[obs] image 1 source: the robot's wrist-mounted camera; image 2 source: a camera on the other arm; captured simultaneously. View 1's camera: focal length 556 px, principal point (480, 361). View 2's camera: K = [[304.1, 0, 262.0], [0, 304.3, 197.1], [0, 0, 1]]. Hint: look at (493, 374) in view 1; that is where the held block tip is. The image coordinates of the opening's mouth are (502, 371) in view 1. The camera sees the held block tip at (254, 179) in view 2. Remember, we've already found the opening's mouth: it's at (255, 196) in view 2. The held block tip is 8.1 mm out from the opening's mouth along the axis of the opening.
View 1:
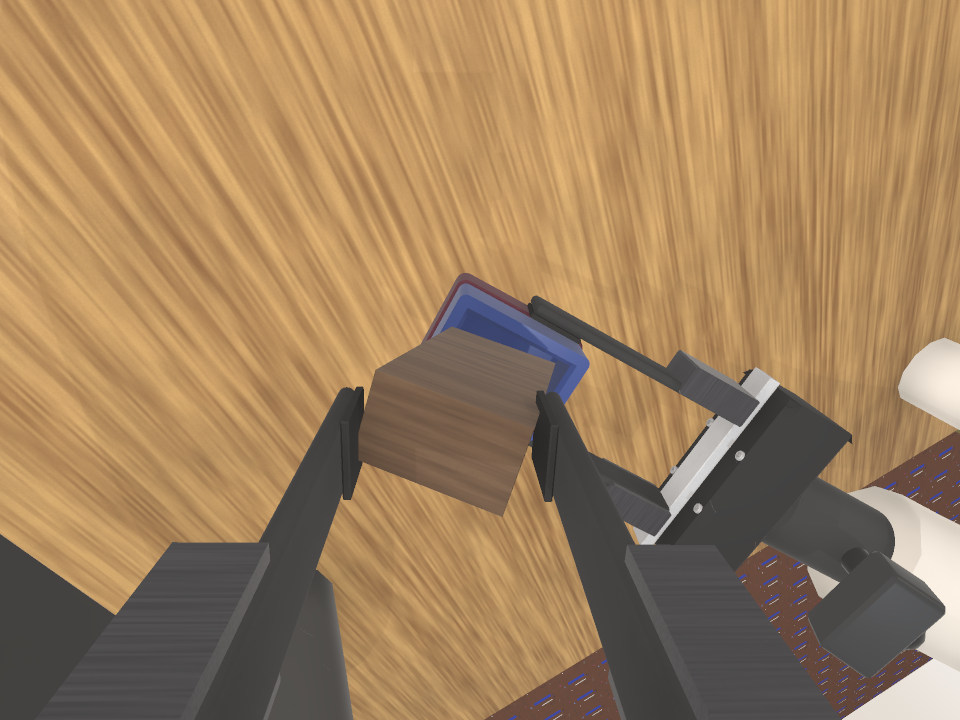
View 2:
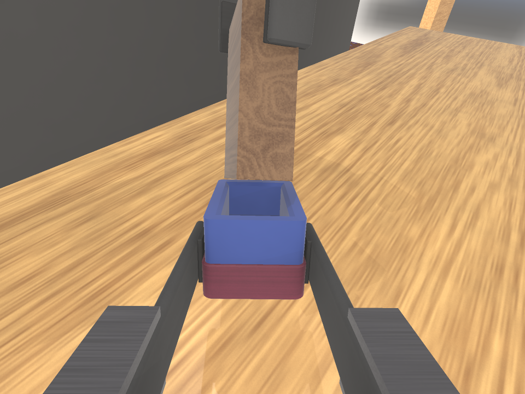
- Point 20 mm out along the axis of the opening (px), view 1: (505, 389)
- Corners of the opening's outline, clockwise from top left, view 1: (469, 313), (570, 367), (533, 425), (434, 376)
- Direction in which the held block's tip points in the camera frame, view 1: [0.19, -0.20, 0.96]
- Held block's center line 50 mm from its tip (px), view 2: (257, 87)
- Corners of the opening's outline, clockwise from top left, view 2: (229, 182), (281, 183), (290, 214), (220, 213)
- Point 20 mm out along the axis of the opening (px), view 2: (256, 160)
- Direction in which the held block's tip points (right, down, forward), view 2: [-0.04, 1.00, 0.06]
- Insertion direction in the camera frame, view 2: [-0.03, 0.95, 0.32]
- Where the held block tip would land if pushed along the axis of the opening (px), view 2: (254, 193)
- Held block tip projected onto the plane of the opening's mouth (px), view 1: (492, 367)

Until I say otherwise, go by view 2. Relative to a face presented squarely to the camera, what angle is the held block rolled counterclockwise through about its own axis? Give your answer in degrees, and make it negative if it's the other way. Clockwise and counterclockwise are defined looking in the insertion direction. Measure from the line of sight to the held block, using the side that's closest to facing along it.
13

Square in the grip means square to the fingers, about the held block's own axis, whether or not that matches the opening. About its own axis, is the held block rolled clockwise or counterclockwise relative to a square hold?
Clockwise

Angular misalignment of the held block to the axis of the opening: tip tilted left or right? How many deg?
Left, 1 degree

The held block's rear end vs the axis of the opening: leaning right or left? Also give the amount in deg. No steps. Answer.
Right, 1 degree

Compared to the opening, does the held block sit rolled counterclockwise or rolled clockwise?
Counterclockwise

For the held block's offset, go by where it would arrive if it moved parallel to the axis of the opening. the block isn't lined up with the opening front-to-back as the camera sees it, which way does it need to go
forward, toward the camera

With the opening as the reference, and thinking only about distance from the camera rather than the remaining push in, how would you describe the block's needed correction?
Closer to the camera

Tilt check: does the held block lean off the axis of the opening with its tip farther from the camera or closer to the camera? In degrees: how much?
Closer, 15 degrees

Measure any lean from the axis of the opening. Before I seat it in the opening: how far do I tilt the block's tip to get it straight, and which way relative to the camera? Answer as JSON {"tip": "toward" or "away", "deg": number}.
{"tip": "away", "deg": 15}
